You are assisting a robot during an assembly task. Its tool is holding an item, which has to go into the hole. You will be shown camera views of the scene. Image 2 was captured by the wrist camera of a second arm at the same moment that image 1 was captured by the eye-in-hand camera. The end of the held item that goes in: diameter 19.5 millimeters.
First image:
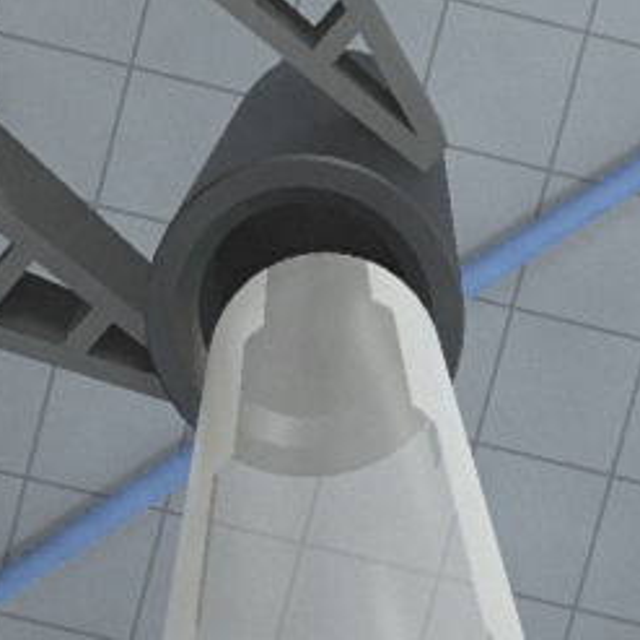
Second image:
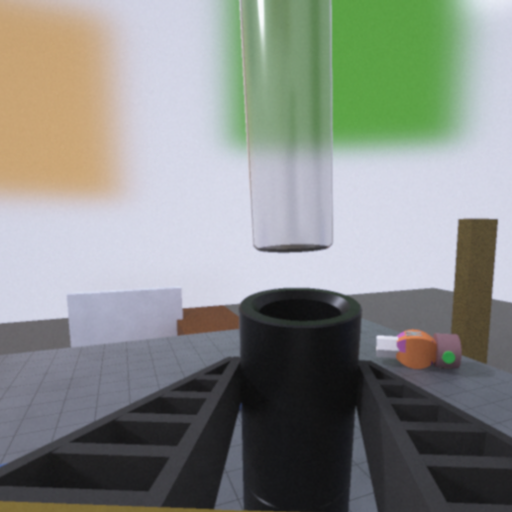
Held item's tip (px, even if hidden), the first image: (324, 366)
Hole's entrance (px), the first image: (302, 317)
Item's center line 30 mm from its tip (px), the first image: (335, 538)
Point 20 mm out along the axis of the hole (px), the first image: (286, 400)
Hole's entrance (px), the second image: (300, 303)
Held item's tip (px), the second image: (292, 248)
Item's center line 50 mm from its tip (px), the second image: (285, 15)
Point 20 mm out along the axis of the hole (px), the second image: (302, 221)
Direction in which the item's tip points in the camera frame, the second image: [0.03, 0.98, 0.21]
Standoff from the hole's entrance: 13.5 mm
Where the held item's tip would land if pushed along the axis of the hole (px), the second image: (292, 301)
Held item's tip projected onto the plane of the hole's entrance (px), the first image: (332, 313)

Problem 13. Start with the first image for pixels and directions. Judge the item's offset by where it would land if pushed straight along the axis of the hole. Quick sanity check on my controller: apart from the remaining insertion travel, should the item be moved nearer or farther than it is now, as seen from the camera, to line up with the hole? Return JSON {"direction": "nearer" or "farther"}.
{"direction": "farther"}

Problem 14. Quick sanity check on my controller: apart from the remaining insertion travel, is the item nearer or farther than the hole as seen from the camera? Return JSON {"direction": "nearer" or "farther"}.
{"direction": "nearer"}

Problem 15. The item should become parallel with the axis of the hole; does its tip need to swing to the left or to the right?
Right

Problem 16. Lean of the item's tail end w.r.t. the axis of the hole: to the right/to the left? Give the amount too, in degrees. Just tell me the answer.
Right, 4°

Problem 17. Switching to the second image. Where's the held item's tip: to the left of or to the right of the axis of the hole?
Left

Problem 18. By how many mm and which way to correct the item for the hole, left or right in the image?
2.1 mm right

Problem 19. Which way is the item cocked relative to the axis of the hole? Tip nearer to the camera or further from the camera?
Nearer

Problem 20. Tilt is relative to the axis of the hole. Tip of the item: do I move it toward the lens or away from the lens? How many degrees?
Away from the lens, 3°
